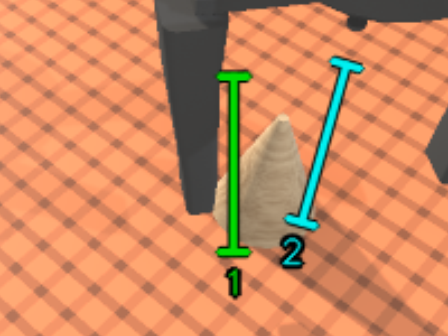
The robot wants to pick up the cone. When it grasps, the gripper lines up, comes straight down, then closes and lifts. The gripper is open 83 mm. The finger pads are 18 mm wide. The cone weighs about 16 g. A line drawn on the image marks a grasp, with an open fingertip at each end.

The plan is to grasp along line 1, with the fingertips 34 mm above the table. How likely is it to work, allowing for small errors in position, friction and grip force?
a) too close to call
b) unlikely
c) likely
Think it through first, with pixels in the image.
Open fingertips: (233, 252) and (233, 76)
Way in: clear.
The fingers overlap it by 7 mm from their tips.
They only catch its edge, so the first finger pushes it aside.
Answer: b
